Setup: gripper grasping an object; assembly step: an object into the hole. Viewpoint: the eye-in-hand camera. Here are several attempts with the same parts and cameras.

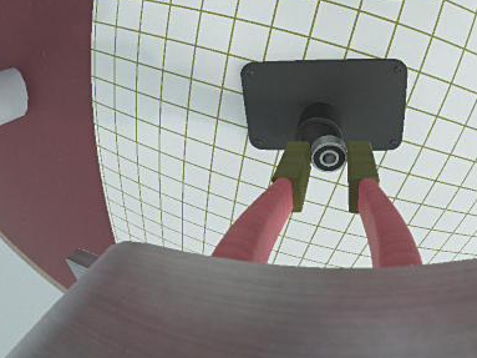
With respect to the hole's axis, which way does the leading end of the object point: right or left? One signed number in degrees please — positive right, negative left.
-6

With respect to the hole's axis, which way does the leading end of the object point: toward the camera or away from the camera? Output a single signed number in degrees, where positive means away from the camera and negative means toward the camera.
-3

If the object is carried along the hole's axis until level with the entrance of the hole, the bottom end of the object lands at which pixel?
[329, 141]

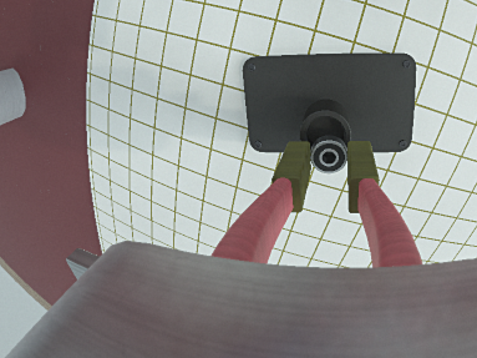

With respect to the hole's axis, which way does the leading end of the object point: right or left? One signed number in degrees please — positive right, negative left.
-2

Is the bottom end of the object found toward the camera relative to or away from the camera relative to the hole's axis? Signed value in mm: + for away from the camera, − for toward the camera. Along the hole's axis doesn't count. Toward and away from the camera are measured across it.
7.7

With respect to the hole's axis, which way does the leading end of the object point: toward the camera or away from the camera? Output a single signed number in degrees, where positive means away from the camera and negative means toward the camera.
-1

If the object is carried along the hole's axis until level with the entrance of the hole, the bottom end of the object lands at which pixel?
[329, 151]

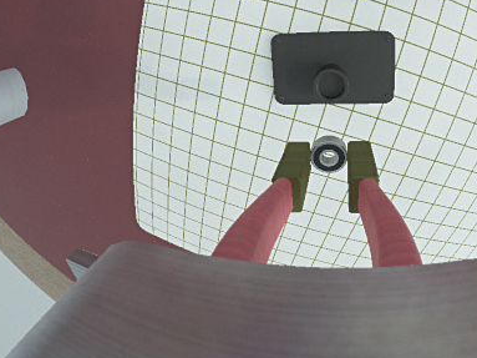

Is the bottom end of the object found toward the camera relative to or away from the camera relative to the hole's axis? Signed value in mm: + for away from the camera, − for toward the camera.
14.4

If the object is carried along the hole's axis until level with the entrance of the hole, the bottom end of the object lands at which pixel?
[331, 107]

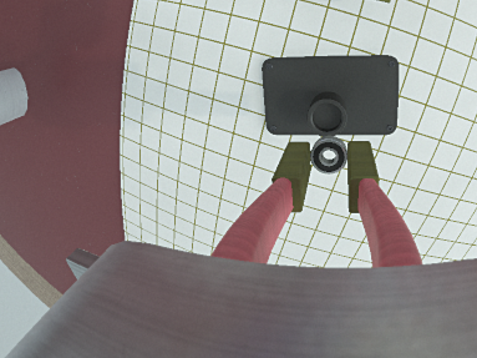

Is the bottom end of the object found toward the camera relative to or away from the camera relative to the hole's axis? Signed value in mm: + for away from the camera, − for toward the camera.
3.5

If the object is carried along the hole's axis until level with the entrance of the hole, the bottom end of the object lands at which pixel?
[331, 124]

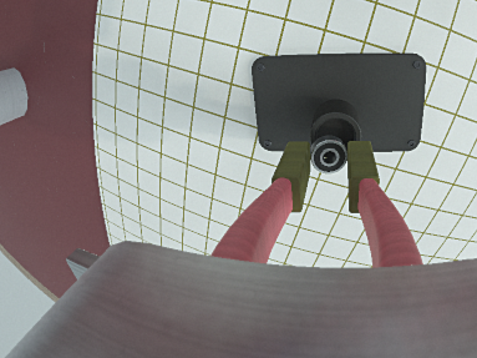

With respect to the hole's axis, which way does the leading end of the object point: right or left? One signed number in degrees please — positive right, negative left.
-9

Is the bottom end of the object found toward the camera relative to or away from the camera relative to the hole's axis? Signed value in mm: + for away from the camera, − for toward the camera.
7.2

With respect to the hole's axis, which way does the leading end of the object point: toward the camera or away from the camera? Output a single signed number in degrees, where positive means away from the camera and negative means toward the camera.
4

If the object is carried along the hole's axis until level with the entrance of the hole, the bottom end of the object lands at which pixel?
[328, 150]

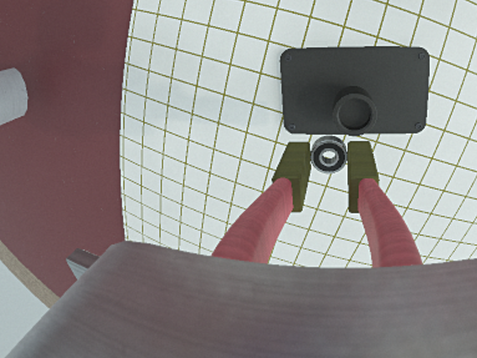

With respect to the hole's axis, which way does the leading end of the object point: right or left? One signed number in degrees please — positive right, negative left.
-2

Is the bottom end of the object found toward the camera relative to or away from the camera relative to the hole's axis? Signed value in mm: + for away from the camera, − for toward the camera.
9.6

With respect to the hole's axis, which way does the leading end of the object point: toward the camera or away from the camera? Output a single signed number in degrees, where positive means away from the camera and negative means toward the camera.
0

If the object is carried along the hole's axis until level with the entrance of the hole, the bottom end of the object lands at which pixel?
[330, 133]

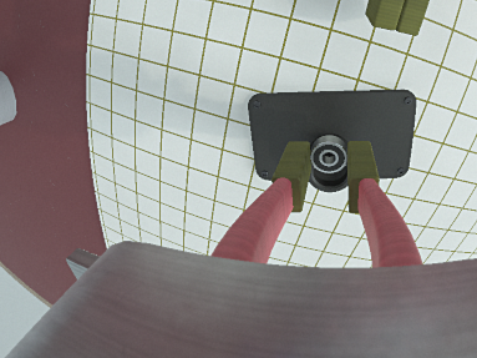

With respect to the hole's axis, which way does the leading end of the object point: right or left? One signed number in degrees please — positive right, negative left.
3

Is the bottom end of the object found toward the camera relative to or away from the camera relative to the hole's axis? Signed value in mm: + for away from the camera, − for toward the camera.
-14.0

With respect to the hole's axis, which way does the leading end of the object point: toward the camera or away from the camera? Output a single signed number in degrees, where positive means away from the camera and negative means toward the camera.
-3

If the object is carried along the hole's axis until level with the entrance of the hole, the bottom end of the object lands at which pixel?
[329, 149]

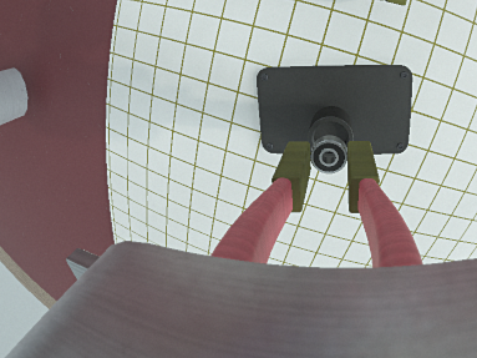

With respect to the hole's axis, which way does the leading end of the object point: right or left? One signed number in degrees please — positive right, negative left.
0

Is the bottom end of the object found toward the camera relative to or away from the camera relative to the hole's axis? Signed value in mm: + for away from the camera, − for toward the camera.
0.0

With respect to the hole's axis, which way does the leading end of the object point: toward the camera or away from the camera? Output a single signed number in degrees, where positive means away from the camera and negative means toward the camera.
0

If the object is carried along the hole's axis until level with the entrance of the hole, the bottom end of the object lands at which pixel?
[330, 138]
